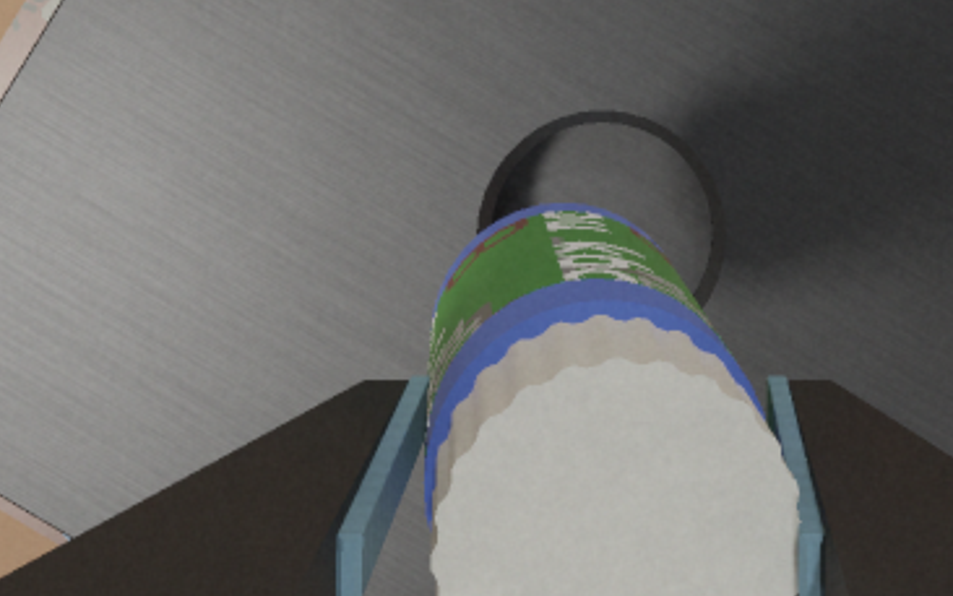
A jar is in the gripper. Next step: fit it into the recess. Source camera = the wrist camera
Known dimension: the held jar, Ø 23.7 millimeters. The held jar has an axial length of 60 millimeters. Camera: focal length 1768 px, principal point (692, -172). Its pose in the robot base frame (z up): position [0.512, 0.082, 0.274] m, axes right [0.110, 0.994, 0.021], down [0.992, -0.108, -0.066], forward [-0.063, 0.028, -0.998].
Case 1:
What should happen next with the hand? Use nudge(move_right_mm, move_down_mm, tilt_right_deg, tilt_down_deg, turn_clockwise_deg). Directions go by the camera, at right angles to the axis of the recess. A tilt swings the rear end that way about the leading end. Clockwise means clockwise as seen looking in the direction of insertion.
nudge(2.6, -1.4, -7, 0, 0)

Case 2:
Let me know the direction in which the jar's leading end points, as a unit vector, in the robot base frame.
[-0.02, -0.11, -0.99]

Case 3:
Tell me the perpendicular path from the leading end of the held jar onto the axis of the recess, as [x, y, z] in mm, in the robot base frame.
[-1.1, 2.8, 0.0]

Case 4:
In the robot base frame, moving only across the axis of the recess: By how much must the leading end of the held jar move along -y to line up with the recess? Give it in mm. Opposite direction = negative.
-2.8
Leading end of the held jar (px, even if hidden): (559, 327)
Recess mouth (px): (601, 235)
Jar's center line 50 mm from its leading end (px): (606, 497)
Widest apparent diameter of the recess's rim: 225 px
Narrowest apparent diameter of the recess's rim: 221 px
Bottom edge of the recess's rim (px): (601, 348)
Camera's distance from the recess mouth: 21.4 cm
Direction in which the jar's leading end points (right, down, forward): [-0.14, 0.06, 0.99]

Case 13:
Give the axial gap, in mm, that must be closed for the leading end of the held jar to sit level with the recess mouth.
Hard to tell from nearly end-on: roughly 38 to 60 mm. A side view would settle it.
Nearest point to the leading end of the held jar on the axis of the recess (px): (587, 311)
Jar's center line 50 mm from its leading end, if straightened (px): (517, 493)
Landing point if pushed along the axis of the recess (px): (579, 248)
